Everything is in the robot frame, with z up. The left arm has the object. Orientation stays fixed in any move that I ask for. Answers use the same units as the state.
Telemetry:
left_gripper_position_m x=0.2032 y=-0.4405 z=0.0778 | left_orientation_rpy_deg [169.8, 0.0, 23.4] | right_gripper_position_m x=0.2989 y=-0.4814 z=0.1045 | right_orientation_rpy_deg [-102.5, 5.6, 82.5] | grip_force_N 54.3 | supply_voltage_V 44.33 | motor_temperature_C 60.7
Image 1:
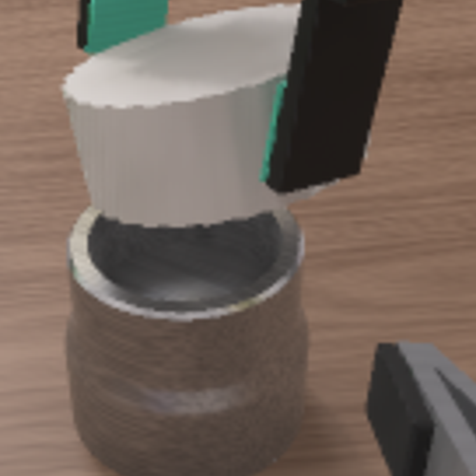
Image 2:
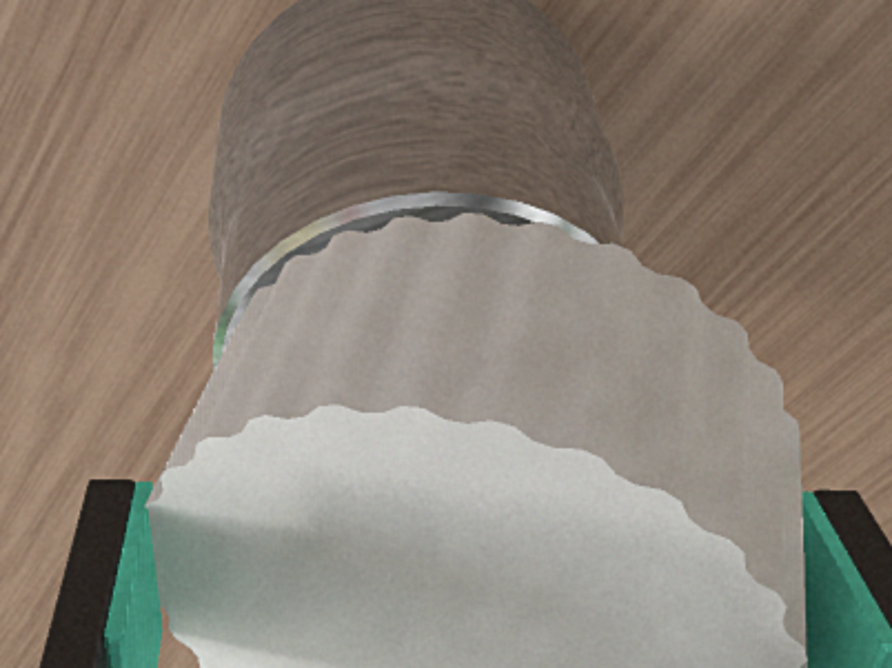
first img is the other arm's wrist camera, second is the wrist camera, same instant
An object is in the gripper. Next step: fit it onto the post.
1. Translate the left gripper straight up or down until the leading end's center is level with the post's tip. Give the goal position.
x=0.2032 y=-0.4405 z=0.0607

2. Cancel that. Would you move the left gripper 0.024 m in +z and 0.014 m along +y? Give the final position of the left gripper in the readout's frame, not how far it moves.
x=0.2032 y=-0.4265 z=0.1018
